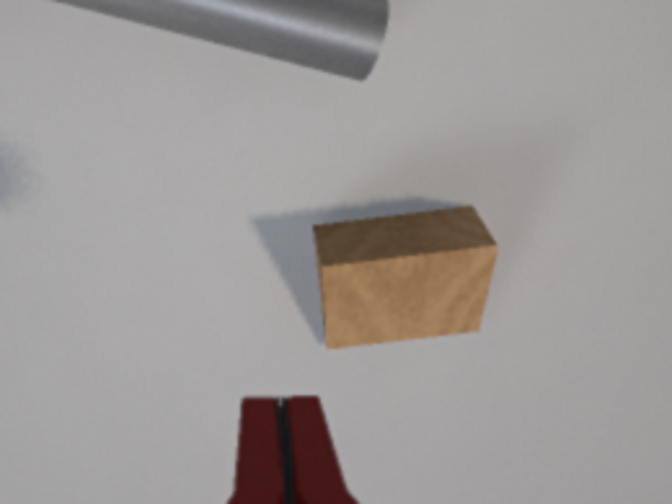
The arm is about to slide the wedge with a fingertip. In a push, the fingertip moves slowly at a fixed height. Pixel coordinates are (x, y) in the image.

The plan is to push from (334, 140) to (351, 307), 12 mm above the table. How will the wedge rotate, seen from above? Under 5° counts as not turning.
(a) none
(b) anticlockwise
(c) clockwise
b
